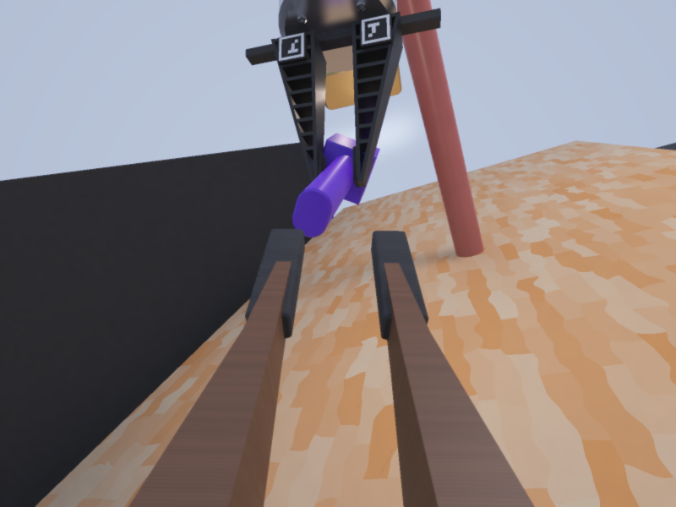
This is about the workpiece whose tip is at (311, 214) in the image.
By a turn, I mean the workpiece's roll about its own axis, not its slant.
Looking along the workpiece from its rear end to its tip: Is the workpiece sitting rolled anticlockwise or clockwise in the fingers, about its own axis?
Anticlockwise
